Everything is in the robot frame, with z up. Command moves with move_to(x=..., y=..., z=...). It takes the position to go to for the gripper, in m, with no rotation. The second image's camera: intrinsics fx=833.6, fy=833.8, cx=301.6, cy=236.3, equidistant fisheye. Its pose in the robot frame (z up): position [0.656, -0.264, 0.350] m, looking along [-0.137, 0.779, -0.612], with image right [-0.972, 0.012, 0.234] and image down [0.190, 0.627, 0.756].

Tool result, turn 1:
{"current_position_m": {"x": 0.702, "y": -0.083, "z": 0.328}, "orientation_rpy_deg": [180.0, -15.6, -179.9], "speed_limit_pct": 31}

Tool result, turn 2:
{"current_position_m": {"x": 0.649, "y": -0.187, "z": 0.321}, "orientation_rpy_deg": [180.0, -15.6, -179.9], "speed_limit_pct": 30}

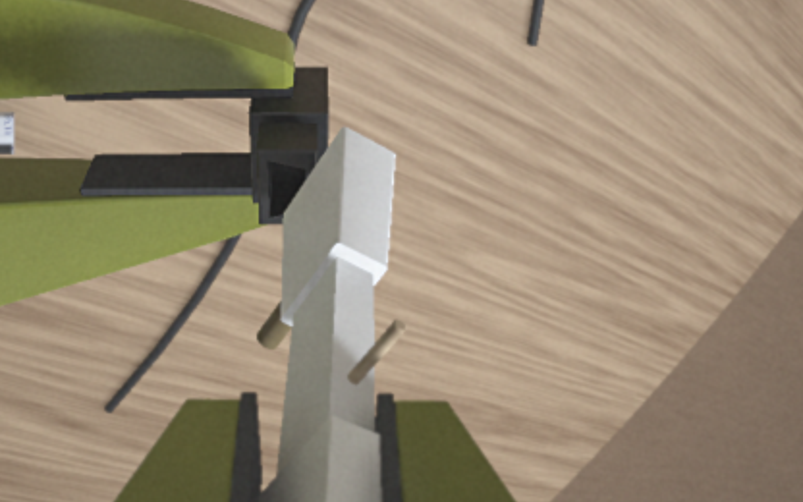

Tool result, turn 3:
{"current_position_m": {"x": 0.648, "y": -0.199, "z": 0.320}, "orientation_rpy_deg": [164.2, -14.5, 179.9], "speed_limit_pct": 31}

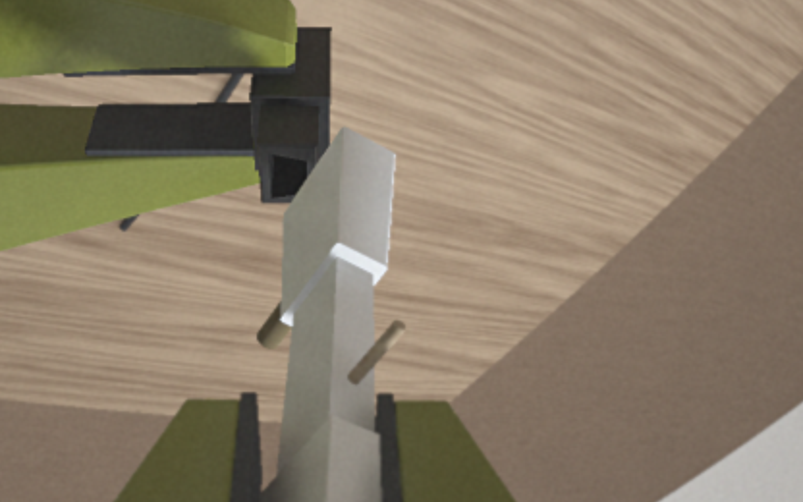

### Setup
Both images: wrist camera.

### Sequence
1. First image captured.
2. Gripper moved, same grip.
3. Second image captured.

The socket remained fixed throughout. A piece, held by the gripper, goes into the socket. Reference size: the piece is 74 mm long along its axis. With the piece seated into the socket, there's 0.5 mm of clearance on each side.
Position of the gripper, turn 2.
{"x": 0.649, "y": -0.187, "z": 0.321}
